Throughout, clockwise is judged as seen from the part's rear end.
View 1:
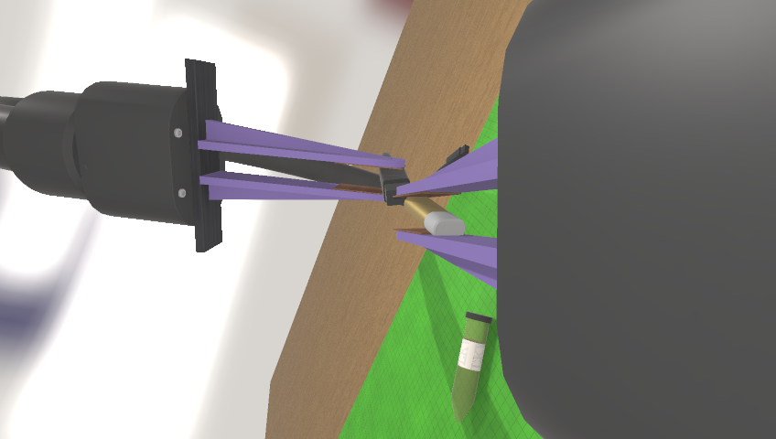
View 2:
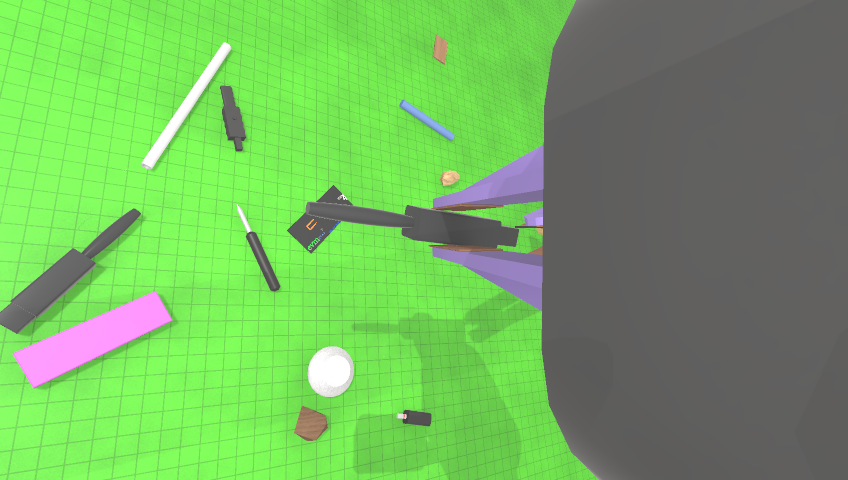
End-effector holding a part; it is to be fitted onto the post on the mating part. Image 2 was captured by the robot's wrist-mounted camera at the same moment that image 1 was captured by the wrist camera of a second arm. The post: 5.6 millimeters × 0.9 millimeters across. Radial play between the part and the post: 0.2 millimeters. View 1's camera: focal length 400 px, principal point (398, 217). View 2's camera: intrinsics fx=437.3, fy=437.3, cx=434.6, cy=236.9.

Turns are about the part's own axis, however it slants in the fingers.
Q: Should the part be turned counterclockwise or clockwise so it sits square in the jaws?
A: Counterclockwise

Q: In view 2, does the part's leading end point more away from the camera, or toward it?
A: Away

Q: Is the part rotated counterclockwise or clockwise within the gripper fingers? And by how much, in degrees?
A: 8.9° clockwise
